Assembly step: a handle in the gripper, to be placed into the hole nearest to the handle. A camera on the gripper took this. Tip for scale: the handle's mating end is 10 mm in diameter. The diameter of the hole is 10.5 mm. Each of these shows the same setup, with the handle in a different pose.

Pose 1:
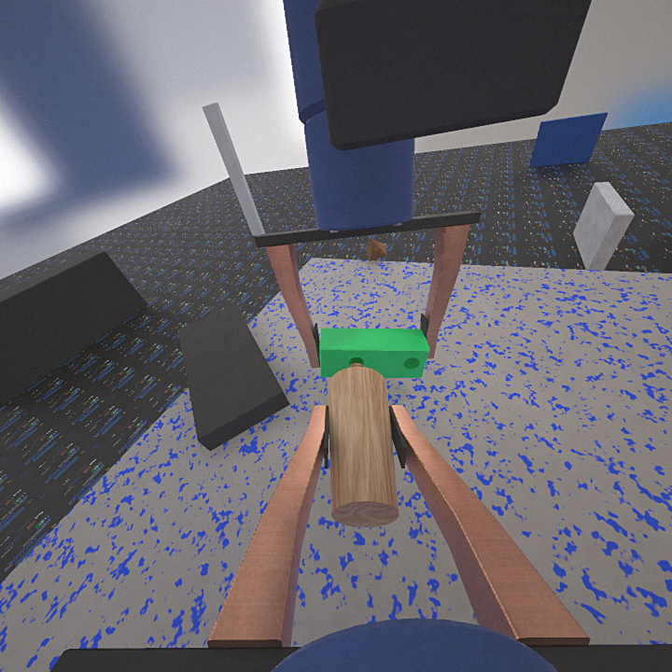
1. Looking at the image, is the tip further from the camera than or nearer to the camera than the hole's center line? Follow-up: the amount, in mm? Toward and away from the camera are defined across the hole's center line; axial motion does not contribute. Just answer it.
nearer, 8.6 mm

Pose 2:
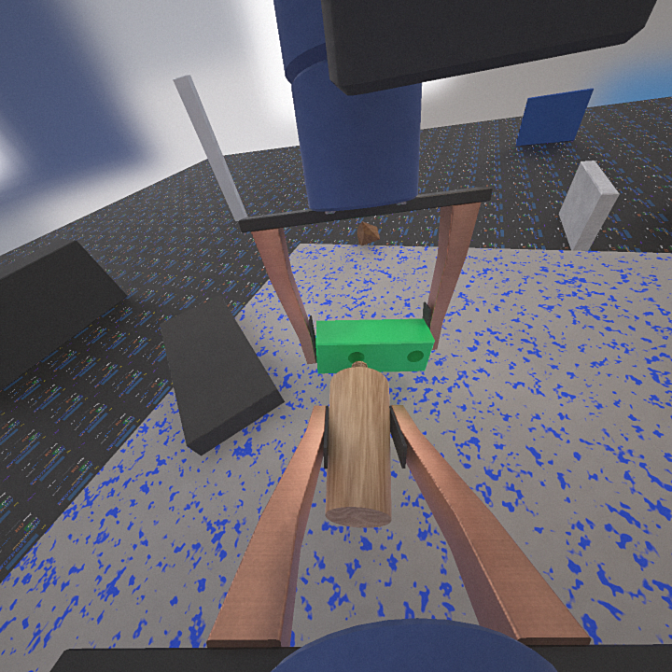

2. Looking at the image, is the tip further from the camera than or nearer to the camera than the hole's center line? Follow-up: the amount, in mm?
further, 0.8 mm

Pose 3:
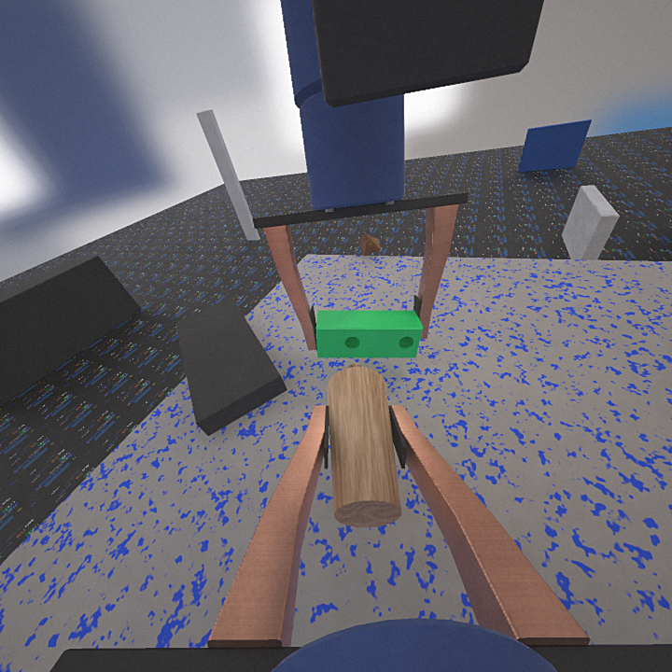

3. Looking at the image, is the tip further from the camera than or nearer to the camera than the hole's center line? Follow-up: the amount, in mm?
0.0 mm

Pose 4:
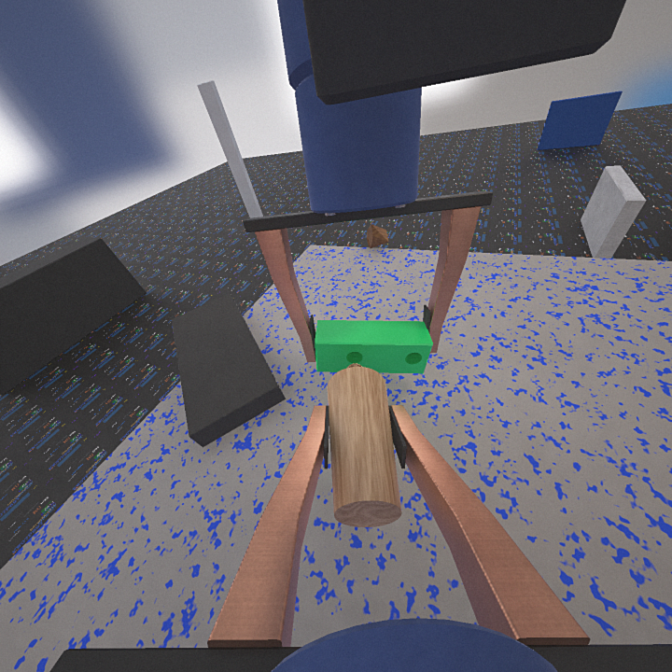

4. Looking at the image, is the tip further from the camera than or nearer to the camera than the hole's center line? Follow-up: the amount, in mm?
further, 1.4 mm
